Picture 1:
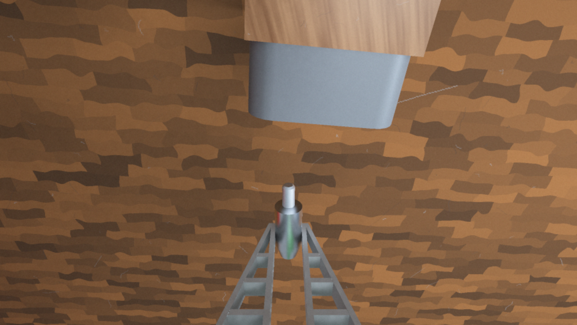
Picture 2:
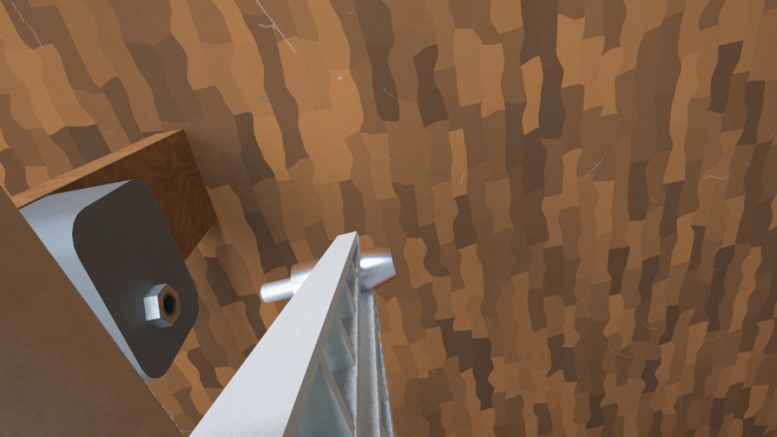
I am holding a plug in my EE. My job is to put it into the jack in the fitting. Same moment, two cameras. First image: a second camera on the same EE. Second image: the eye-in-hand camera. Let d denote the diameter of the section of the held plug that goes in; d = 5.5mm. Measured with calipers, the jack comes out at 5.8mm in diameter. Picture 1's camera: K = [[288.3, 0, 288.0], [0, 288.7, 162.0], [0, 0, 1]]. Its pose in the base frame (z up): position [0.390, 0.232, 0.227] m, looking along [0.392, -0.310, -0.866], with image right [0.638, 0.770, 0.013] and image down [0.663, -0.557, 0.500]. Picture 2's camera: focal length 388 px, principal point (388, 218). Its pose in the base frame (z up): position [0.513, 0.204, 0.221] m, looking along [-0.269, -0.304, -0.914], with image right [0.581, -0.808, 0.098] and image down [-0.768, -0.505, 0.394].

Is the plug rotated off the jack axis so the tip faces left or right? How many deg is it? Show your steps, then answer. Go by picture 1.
Tip at (288, 184)
30 mm back along its center line: (288, 239)
If it were straight, that would be at (282, 236)
The difference has a component of 5.8 px right
At about 2.09 px/mm, that's 5.8 / 2.09 = 2.8 mm
Its rear end leans asin(2.8 / 30) = 5° that way, so its tip points left
Answer: 5 deg left
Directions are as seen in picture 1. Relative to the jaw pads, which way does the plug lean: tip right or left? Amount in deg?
0 deg
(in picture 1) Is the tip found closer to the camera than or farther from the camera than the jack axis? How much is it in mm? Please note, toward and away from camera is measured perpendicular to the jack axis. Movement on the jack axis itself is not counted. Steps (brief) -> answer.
Picture 1: tip at (288, 184), jack at (294, 115)
Picture 2: tip at (263, 294), jack at (169, 304)
Let g be the gap along the axis, d the offset away from picture 1's camera, and s the offset to the right in picture 1
s ≈ 0.8 mm
In picture 1 it looks 29.3 mm out along the axis: 0.94 g - 0.35 d = 29.3
In picture 2 it looks 23.3 mm out along the axis: 0.87 g + 0.41 d - 0.28 s = 23.3
Solving: g = 29.3 mm, d = -4.9 mm
Answer: 4.9 mm closer
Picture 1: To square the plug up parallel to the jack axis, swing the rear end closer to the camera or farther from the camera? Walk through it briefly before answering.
Tip at (288, 184)
30 mm back along its center line: (288, 239)
If it were straight, that would be at (282, 236)
The difference has a component of 2.6 px closer to the camera
At about 1.51 px/mm, that's 2.6 / 1.51 = 1.7 mm
Its rear end leans asin(1.7 / 30) = 3° that way, so its tip points farther from the camera
Answer: farther
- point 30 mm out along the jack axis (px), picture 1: (287, 179)
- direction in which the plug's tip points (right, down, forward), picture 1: [0.00, -0.90, -0.44]
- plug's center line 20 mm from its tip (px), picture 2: (329, 278)
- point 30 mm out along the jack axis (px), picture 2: (269, 284)
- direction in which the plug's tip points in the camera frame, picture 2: [-0.97, 0.24, 0.07]
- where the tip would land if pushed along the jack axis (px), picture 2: (161, 314)
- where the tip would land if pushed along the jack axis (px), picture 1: (295, 120)
